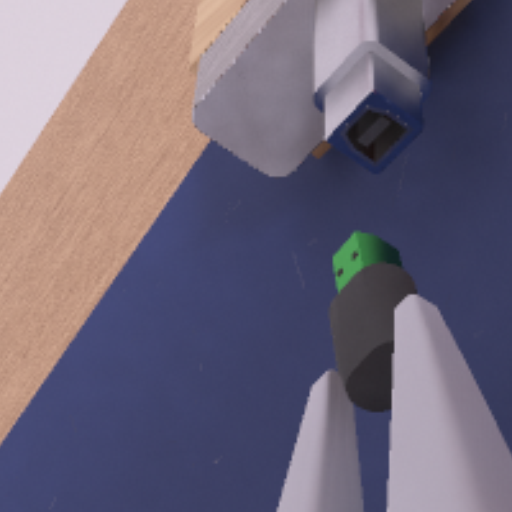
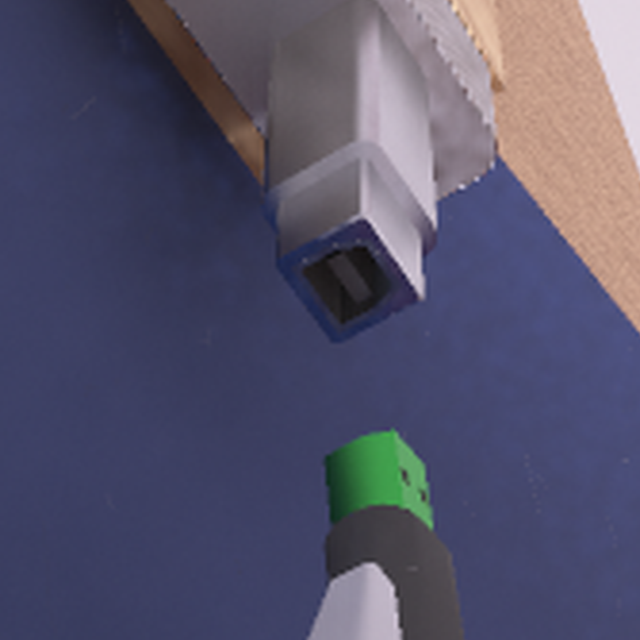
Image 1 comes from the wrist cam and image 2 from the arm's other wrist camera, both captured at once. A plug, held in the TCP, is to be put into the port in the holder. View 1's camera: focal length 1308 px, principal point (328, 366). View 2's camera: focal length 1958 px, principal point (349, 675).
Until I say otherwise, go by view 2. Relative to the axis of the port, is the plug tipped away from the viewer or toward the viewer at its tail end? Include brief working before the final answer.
If it were straight, the plug would be seen about 37° from end-on
It's seen about 44° from end-on
Its tail end leans 44 - 37 = 7° away from the viewer, so its tip points toward the viewer
Final answer: away

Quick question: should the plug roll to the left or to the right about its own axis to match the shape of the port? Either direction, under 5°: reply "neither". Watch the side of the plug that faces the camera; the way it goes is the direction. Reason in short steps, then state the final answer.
Across its tip, its midline runs from (345, 478) to (408, 445)
Matched to the port, that would run from (345, 478) to (409, 446)
So it's rolled about 1° to the left
Final answer: neither

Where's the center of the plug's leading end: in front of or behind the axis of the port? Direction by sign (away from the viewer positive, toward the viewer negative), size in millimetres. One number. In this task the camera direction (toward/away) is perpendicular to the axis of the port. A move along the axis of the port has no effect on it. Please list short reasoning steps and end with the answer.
View 2: tip at (377, 462), port at (349, 281)
View 1: tip at (362, 255), port at (374, 134)
Let g be the gap along the axis, d the offset away from view 2's camera, and s the offset to the right in view 2
s ≈ 2.7 mm
In view 2 it looks 17.2 mm out along the axis: 0.52 g + 0.85 d - 0.01 s = 17.2
In view 1 it looks 17.8 mm out along the axis: 0.54 g - 0.23 d - 0.81 s = 17.8
Solving: g = 36.2 mm, d = -1.9 mm
Final answer: -1.9
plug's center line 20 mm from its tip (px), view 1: (378, 331)
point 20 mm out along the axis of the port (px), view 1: (377, 202)
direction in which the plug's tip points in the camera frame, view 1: [-0.09, -0.59, 0.80]
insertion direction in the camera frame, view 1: [0.00, -0.68, 0.74]
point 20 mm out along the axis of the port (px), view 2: (350, 383)
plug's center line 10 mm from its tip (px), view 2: (386, 535)
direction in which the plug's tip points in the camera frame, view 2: [-0.08, -0.76, 0.65]
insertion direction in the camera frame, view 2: [0.00, -0.68, 0.74]
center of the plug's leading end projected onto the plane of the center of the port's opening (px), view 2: (373, 266)
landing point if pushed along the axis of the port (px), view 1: (358, 124)
